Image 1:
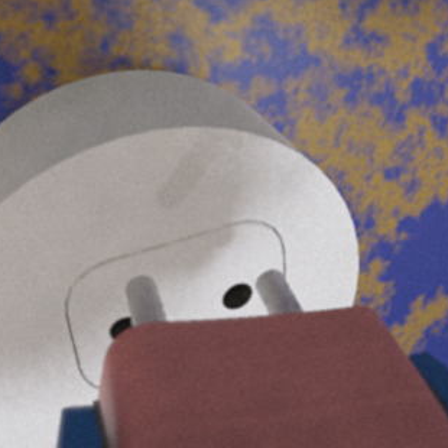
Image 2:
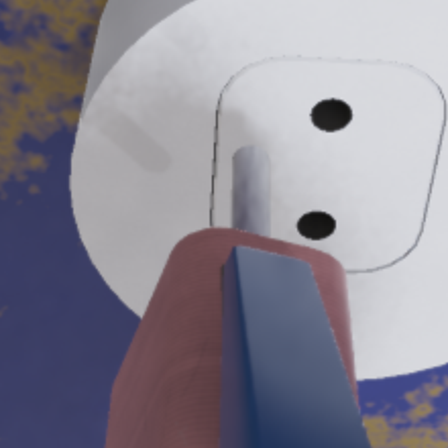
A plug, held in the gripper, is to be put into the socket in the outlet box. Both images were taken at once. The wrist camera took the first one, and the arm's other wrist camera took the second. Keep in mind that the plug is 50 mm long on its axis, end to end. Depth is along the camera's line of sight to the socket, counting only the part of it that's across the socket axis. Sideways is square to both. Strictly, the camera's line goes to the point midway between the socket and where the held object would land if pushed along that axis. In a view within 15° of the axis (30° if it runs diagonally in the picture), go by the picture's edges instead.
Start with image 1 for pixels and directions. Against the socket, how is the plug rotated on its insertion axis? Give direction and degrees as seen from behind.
Clockwise 15°
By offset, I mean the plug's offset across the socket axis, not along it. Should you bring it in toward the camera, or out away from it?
Out away from it
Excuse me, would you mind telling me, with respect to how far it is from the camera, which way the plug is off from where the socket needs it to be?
Too near the camera
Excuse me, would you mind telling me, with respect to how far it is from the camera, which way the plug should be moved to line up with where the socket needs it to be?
Farther from the camera
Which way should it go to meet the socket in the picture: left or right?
Left
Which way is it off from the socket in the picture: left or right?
Right
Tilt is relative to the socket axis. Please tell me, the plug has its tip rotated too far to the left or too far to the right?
Too far to the right.
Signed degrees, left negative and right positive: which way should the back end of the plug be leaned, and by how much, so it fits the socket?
+4°
